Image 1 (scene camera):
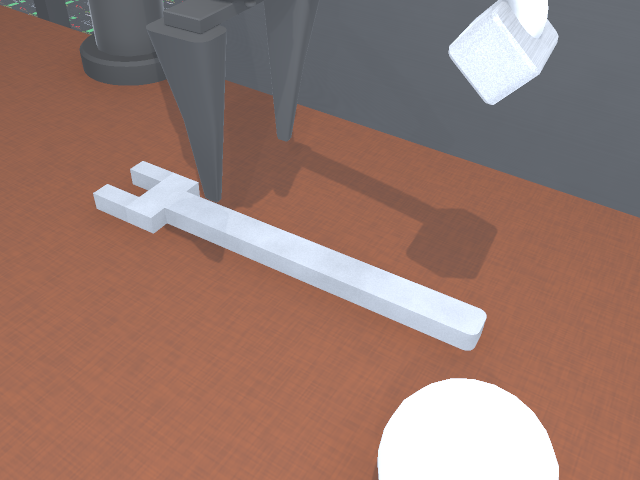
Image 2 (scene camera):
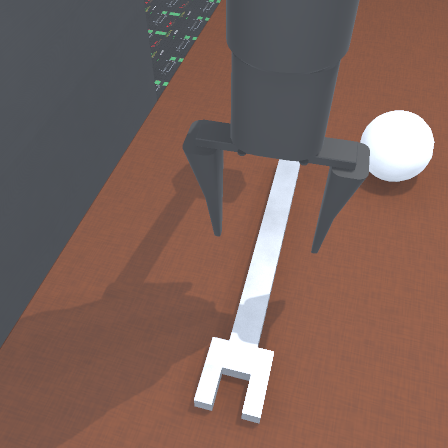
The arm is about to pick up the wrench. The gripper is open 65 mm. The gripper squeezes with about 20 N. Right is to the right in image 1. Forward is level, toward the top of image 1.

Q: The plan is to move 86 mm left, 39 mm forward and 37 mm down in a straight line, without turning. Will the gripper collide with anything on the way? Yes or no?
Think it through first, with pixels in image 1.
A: Path of the gripper's tip: (251, 166) to (119, 177)
Height above the table: 57 mm to 21 mm
Nothing is in the way.
Answer: No
